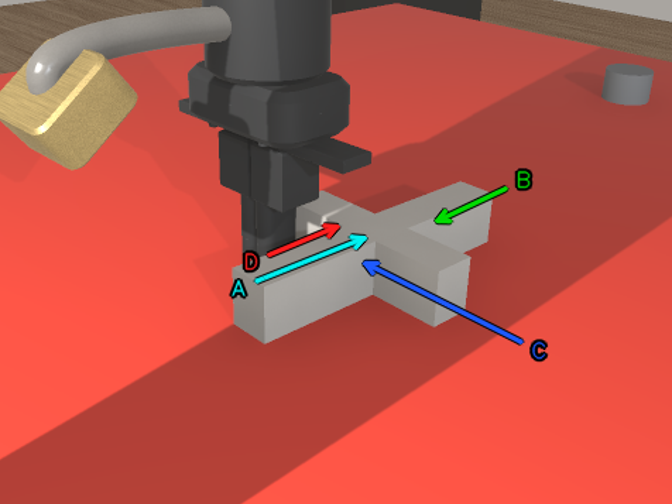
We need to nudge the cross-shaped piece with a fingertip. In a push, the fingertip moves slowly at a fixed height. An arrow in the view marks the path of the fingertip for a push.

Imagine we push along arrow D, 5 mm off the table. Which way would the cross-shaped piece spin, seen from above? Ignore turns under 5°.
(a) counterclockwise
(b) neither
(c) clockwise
c
